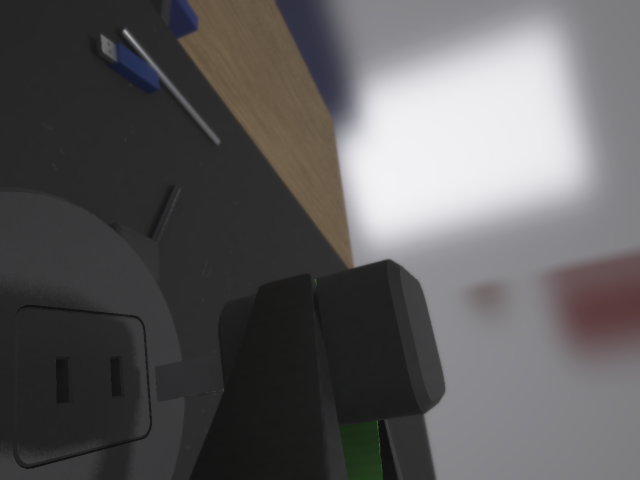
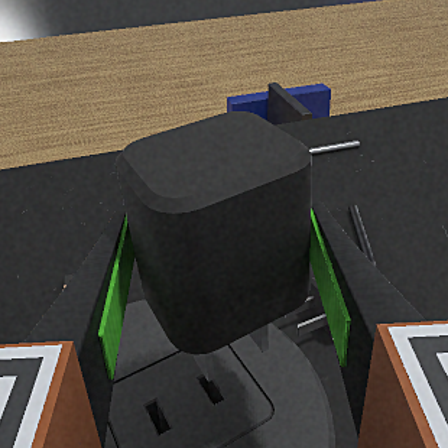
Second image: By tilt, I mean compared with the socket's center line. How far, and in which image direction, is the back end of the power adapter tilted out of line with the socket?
2° to the left
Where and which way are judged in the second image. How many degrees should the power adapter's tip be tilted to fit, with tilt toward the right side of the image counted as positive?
-2°
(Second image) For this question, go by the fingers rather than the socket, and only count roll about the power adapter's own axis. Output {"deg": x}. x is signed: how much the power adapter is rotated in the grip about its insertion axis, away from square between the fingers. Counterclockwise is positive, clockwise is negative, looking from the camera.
{"deg": 27}
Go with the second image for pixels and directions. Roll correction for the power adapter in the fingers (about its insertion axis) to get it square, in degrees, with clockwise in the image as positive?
27°
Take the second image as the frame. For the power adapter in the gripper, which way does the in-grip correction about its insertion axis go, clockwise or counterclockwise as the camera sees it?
clockwise
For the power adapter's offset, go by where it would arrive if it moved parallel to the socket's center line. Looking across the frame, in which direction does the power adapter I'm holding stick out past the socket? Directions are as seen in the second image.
To the right.
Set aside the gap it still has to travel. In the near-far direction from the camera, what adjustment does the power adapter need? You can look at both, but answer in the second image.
Move it nearer the camera.
